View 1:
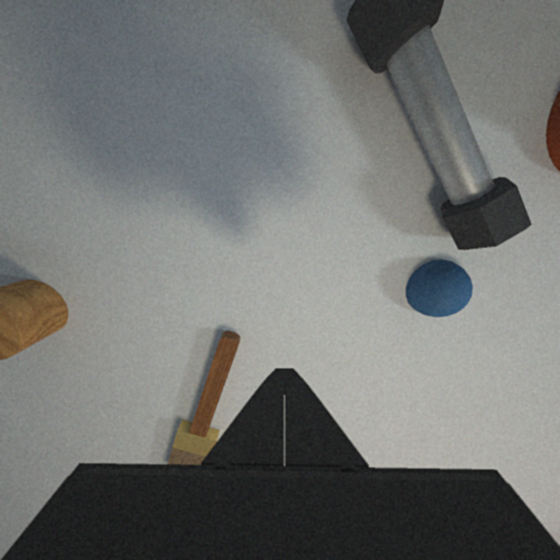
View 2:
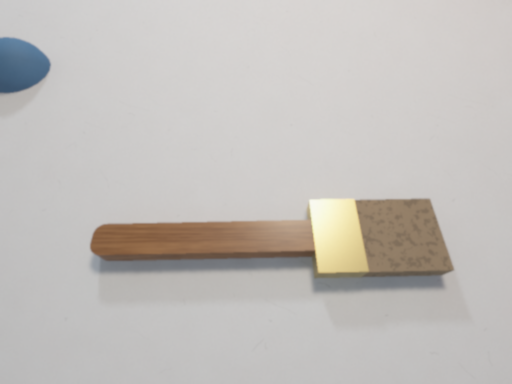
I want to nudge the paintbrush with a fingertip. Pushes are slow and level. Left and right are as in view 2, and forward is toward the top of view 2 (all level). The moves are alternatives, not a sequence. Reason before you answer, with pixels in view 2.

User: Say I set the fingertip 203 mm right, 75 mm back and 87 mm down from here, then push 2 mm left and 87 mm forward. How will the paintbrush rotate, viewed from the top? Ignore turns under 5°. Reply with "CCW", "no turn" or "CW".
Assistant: Center of mass: [300, 238]
Path: [390, 322] to [358, 174]
Looking along the push, its line passes 41 mm right of the center of mass.
Pushing on the right turns it counterclockwise.
Answer: CCW

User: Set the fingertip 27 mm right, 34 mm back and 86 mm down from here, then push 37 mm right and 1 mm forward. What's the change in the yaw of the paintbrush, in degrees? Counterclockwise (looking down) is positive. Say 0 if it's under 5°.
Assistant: Center of mass: [300, 238]
Path: [63, 243] to [129, 241]
The line of the push goes through the center of mass.
That leaves almost no lever to turn it.
Answer: 0

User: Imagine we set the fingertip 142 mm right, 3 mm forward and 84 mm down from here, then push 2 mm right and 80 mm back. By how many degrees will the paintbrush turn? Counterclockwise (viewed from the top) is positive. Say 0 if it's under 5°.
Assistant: Center of mass: [300, 238]
Path: [264, 185] to [270, 326]
Looking along the push, its line passes 19 mm right of the center of mass.
Pushing on the right turns it counterclockwise.
Answer: 38

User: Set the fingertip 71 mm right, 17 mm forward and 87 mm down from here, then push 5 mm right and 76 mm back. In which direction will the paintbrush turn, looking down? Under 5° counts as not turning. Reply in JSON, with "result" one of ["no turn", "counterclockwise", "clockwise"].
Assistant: Center of mass: [300, 238]
Path: [156, 169] to [142, 291]
Looking along the push, its line passes 86 mm right of the center of mass.
Pushing on the right turns it counterclockwise.
Answer: {"result": "counterclockwise"}

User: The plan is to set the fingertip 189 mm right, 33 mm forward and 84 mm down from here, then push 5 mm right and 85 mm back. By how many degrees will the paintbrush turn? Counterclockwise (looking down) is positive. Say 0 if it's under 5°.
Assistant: Center of mass: [300, 238]
Path: [336, 146] to [366, 274]
Looking along the push, its line passes 32 mm left of the center of mass.
Pushing on the left turns it clockwise.
Answer: -25

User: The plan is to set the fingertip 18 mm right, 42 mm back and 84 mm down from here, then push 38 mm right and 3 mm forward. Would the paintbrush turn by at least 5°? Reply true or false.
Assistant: Center of mass: [300, 238]
Path: [38, 256] to [108, 250]
The line of the push goes through the center of mass.
That leaves almost no lever to turn it.
Answer: false

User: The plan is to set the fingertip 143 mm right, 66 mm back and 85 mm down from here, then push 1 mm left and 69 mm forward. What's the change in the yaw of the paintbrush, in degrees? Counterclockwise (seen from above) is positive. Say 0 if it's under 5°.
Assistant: Center of mass: [300, 238]
Path: [269, 303] to [264, 186]
Looking along the push, its line passes 19 mm left of the center of mass.
Pushing on the left turns it clockwise.
Answer: -32

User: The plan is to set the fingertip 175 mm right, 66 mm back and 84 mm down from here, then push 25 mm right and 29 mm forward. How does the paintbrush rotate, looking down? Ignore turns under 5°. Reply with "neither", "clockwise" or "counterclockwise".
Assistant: Center of mass: [300, 238]
Path: [333, 302] to [371, 246]
Looking along the push, its line passes 33 mm right of the center of mass.
Pushing on the right turns it counterclockwise.
Answer: counterclockwise
